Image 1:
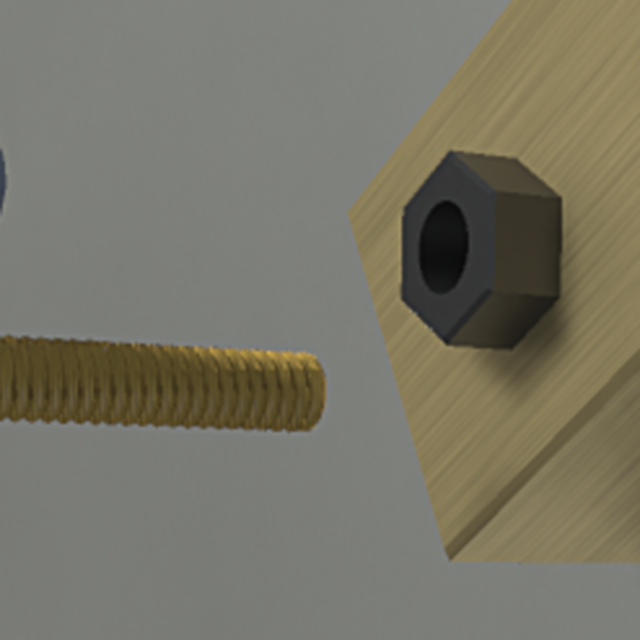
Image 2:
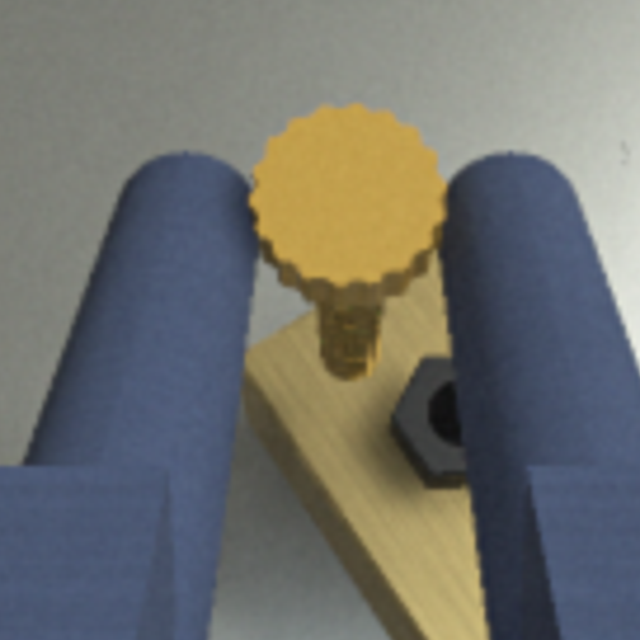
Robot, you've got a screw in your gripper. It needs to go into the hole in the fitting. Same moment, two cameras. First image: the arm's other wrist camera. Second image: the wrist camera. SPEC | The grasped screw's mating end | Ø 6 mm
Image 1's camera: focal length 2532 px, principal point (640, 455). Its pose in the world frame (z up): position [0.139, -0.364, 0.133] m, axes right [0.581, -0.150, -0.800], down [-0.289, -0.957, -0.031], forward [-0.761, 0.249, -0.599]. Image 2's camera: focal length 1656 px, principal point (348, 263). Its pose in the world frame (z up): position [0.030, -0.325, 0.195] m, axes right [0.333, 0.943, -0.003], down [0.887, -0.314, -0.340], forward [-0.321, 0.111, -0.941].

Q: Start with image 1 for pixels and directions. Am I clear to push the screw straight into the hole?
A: Not yet. Shift the screw 11.3 mm toward the top of the picture and 3.3 mm to the near side. Then push it straight in.
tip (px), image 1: (308, 392)
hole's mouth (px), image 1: (443, 247)
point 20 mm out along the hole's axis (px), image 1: (197, 224)
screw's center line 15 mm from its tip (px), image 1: (118, 383)
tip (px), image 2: (350, 352)
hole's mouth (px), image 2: (461, 413)
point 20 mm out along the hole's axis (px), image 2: (475, 355)
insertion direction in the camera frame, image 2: [0.00, 0.34, 0.94]
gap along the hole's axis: 8.6 mm
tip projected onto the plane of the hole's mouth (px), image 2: (350, 377)
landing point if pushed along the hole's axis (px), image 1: (409, 398)

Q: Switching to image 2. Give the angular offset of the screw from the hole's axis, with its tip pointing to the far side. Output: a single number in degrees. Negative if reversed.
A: 0

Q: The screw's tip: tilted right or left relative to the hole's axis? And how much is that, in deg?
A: 0°
